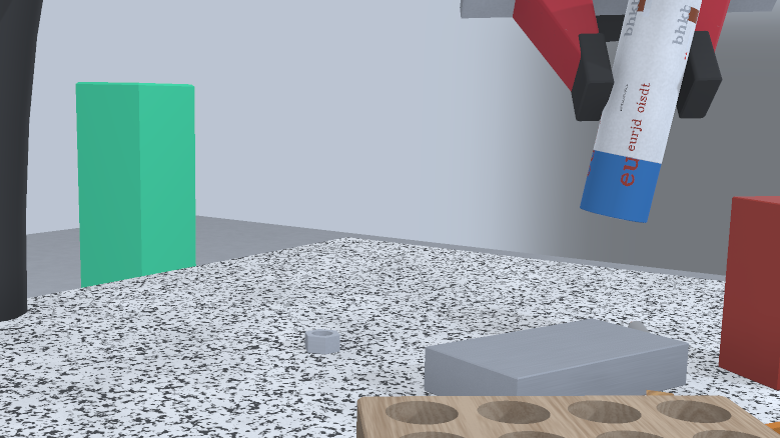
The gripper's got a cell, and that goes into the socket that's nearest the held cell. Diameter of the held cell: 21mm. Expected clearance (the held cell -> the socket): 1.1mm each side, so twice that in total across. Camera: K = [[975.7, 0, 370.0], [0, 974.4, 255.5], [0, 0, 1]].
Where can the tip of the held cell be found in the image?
(612, 215)

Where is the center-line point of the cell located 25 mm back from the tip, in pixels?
(631, 136)

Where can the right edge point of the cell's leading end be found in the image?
(646, 223)

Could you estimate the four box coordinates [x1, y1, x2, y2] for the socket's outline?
[567, 400, 641, 423]

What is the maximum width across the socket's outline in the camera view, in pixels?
74

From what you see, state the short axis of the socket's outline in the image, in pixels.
22

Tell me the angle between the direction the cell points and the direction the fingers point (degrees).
42

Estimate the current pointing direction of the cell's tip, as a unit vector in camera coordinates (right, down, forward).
[-0.20, 0.97, 0.16]

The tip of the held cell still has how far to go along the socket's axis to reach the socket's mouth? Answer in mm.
63.5 mm

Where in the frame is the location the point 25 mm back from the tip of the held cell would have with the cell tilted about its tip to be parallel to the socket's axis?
(617, 135)

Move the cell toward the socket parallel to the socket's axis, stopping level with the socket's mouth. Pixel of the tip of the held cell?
(600, 410)

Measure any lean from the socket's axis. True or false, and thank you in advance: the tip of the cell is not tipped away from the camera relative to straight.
True

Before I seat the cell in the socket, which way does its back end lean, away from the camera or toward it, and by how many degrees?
Away from the camera, by 3 degrees.

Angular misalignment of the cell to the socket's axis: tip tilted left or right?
Left

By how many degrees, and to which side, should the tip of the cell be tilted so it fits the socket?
10° to the right
